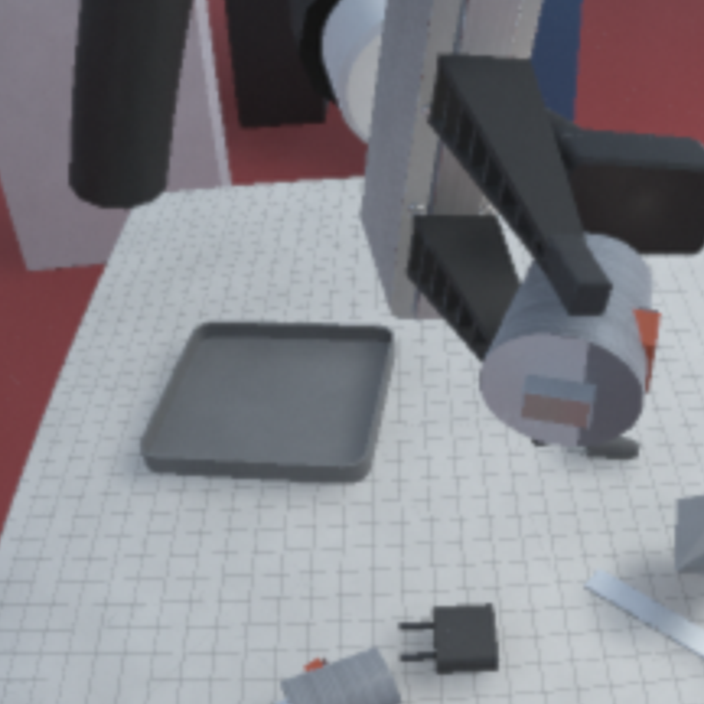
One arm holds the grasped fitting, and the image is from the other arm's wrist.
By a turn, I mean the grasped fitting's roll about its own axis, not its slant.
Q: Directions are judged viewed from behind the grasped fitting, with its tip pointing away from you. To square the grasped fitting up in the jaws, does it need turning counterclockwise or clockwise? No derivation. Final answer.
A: Counterclockwise
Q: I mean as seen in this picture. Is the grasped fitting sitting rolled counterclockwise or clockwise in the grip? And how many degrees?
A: Counterclockwise, 8°
